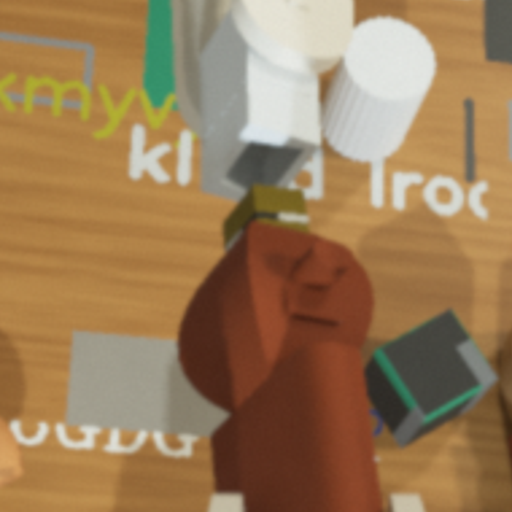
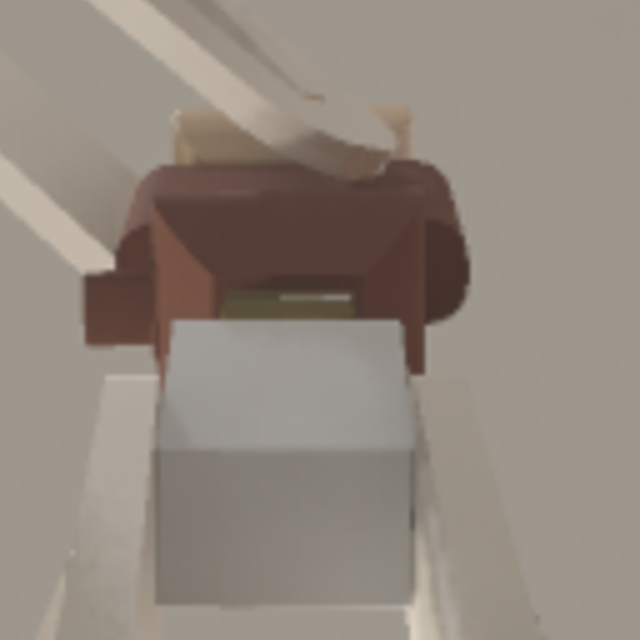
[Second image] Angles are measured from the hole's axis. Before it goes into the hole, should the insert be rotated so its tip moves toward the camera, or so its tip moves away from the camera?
It should be rotated so its tip moves away from the camera.
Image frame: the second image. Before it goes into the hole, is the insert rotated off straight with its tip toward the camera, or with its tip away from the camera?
It's rotated with its tip toward the camera.
